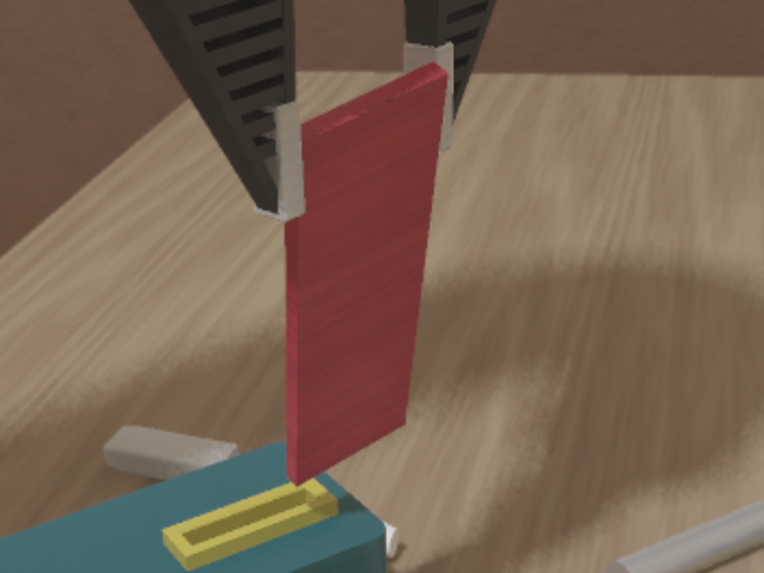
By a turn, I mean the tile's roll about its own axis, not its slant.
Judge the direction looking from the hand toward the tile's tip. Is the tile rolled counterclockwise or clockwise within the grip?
Clockwise

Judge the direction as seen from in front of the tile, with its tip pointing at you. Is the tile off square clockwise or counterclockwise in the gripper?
Counterclockwise

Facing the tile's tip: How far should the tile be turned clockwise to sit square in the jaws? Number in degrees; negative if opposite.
9

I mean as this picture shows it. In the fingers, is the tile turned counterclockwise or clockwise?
Clockwise
